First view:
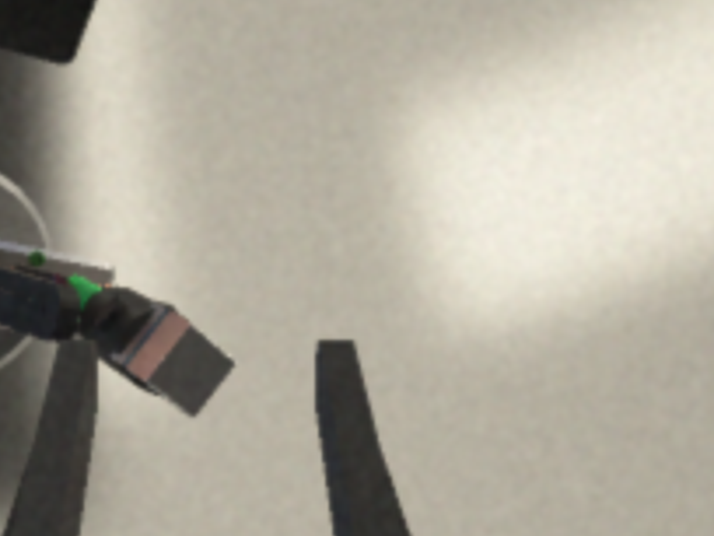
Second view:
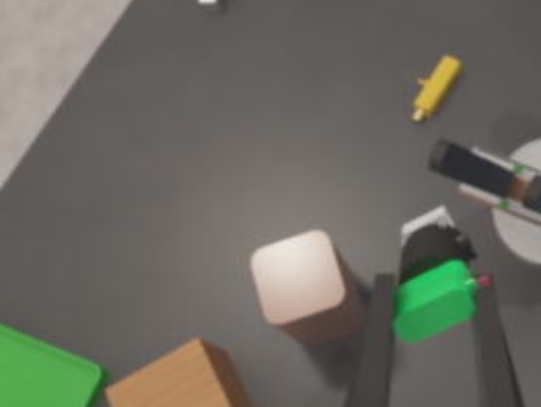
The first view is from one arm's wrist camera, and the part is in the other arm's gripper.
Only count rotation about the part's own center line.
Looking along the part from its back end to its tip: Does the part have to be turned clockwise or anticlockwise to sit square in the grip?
Clockwise
